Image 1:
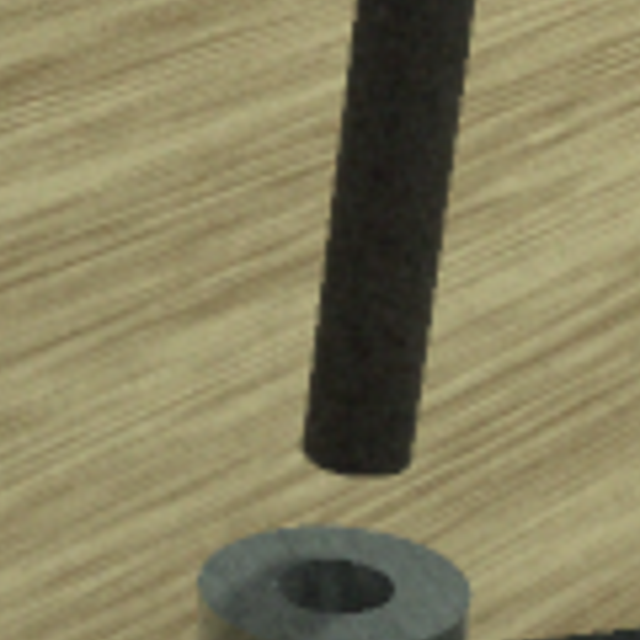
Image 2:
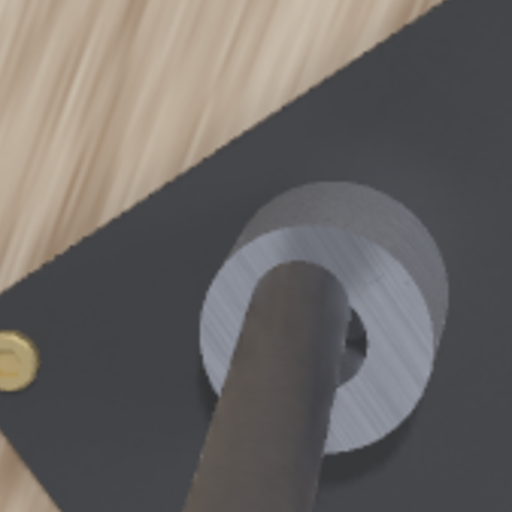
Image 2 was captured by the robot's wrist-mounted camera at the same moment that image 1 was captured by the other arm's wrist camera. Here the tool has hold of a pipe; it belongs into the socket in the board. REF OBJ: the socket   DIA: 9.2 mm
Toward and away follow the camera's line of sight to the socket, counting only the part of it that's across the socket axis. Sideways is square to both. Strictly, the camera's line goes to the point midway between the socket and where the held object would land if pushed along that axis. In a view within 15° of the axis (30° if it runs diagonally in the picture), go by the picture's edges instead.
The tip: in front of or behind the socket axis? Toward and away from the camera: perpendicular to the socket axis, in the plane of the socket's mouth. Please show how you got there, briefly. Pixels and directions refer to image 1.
Image 1: tip at (356, 453), socket at (335, 586)
Image 2: tip at (300, 310), socket at (316, 341)
Let g be the gap along the axis, d the offset away from image 1's camera, and s the offset to the right in image 1
s ≈ 1.0 mm
In image 1 it looks 10.3 mm out along the axis: 0.89 g + 0.46 d = 10.3
In image 2 it looks -1.8 mm out along the axis: 0.31 g - 0.76 d - 0.57 s = -1.8
Solving: g = 8.9 mm, d = 5.2 mm
Final answer: behind
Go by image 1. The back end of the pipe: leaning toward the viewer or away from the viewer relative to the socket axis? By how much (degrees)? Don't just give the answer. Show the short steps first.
Tip at (356, 453)
30 mm back along its center line: (404, 85)
If it were straight, that would be at (380, 82)
The difference has a component of 1.0 px toward the viewer
At about 4.38 px/mm, that's 1.0 / 4.38 = 0.2 mm
Its back end leans asin(0.2 / 30) = 0° that way
Final answer: 0°
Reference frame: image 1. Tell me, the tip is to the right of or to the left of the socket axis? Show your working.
Tip at (356, 453), socket at (335, 586)
Gap along the axis ≈ 8.9 mm
Pushed straight in, it lands at (350, 556)
Its miss has a component of 13.3 px to the right
Scale that way ≈ 12.92 px/mm
Offset = 13.3 / 12.92 = 1.0 mm
Final answer: right
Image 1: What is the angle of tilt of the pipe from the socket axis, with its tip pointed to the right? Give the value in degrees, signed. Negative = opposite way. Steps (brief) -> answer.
Tip at (356, 453)
30 mm back along its center line: (404, 85)
If it were straight, that would be at (380, 82)
The difference has a component of 24.9 px to the right
At about 13.68 px/mm, that's 24.9 / 13.68 = 1.8 mm
Its back end leans asin(1.8 / 30) = 3° that way, so its tip points to the left
Final answer: -3
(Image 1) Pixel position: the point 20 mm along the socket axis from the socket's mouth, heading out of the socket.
(349, 346)
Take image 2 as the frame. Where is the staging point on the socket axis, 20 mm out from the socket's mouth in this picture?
(286, 410)
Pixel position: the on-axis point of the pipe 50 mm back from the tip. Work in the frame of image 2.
(250, 506)
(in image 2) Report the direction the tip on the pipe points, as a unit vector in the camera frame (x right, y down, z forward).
[-0.02, -0.44, 0.90]
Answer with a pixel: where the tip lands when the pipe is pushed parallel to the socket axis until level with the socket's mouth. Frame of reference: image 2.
(313, 282)
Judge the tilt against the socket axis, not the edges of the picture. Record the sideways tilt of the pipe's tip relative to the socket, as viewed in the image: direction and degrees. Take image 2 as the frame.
Left, 3°
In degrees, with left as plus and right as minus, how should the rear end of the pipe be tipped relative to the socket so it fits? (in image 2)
+3°
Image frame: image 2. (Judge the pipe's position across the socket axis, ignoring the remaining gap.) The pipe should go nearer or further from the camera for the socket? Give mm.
Further, 4.8 mm.
